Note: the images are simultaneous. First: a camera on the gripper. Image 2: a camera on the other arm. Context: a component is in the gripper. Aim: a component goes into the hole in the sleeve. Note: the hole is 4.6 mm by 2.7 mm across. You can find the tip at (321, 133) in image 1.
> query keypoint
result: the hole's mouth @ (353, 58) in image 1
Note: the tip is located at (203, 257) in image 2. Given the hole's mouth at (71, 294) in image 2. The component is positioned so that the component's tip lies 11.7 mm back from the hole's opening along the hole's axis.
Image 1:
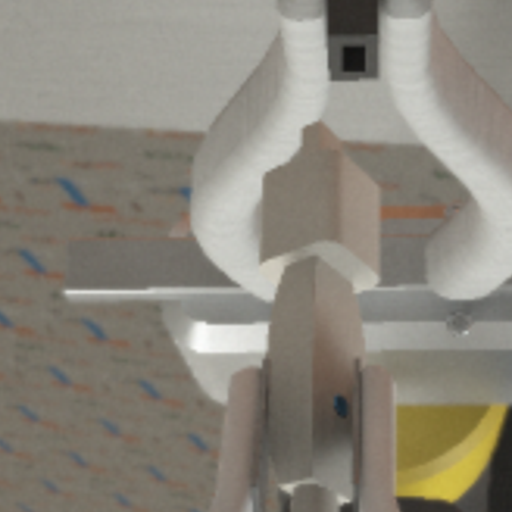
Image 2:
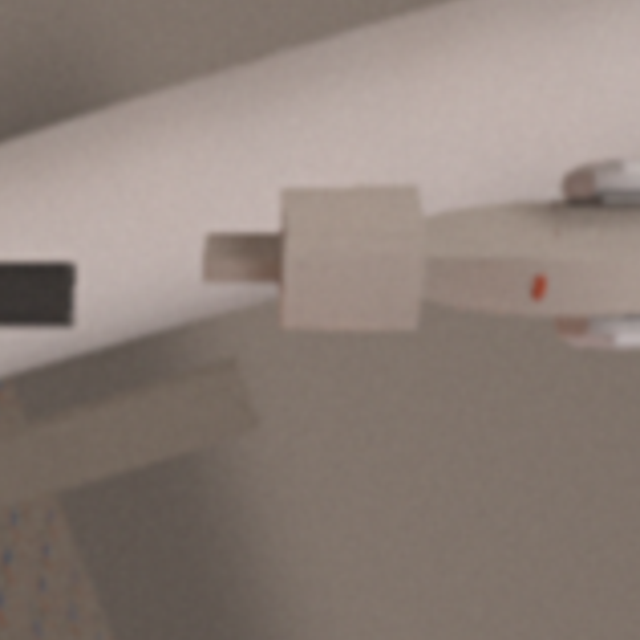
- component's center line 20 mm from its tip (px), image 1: (319, 288)
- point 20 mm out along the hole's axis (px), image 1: (352, 201)
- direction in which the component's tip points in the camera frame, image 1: [0.00, -0.87, 0.48]
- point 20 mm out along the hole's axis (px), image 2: (297, 295)
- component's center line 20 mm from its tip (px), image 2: (435, 257)
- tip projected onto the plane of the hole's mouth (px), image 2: (73, 257)
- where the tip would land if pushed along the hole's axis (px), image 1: (323, 51)
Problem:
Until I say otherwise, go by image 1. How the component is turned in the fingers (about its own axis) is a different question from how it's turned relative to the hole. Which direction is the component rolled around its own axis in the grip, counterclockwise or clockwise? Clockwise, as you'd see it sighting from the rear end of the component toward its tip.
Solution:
counterclockwise
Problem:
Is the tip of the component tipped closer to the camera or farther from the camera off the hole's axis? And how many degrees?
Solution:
0°
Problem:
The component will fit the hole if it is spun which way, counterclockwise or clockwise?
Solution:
clockwise
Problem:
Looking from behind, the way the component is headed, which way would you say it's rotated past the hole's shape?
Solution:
Counterclockwise.
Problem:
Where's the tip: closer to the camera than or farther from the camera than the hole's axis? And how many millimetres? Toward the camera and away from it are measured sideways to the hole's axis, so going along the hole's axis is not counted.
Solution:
1 mm closer
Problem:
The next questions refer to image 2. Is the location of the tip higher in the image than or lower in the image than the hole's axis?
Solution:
higher
